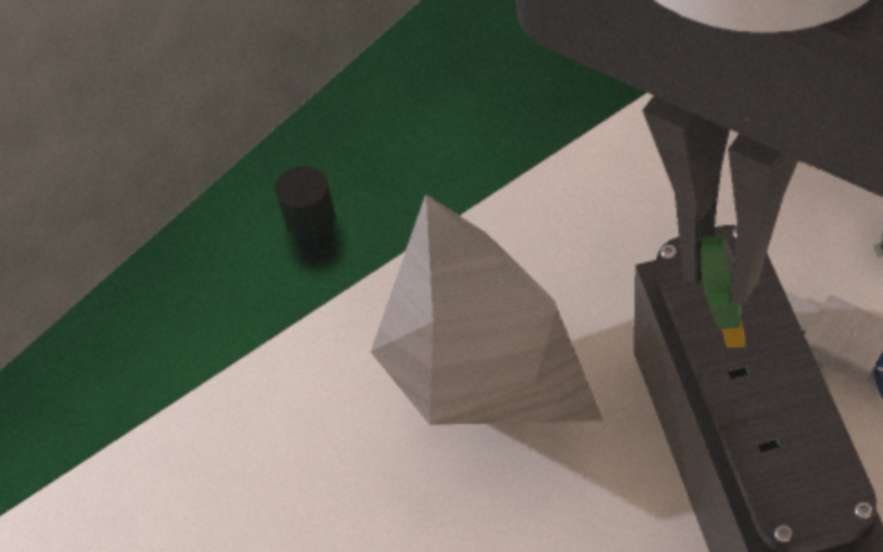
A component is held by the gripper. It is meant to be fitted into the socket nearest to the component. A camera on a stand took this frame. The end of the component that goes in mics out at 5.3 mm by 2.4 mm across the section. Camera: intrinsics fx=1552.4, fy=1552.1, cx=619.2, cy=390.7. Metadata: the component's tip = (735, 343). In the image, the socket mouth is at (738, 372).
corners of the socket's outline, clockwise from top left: (727, 371), (745, 366), (748, 374), (730, 378)
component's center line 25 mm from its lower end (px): (725, 300)
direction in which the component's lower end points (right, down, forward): [0.18, 0.45, 0.88]
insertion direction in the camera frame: [0.00, 0.52, 0.85]
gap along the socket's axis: 20 mm
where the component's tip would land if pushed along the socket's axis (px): (731, 381)
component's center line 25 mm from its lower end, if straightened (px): (742, 293)
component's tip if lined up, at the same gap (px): (743, 334)
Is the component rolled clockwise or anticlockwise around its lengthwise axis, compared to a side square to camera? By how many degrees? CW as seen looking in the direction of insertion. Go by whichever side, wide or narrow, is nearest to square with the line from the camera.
Hard to tell from this view: somewhere between 28° clockwise and 1° anticlockwise. A closer look or another angle would help.
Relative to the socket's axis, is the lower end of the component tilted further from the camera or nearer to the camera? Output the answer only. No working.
further
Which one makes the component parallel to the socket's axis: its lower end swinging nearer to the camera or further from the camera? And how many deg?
6° nearer
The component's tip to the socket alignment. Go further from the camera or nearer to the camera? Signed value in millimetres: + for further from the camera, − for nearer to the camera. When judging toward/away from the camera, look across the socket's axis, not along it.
3
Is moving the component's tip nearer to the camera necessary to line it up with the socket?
no
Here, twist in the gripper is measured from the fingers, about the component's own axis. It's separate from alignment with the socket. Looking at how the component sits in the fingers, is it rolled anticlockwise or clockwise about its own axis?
anticlockwise
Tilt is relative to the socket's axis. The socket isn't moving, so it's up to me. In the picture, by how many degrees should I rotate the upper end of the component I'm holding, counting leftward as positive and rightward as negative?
-10°
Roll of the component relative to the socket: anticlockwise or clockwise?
clockwise
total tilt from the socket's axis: 11°
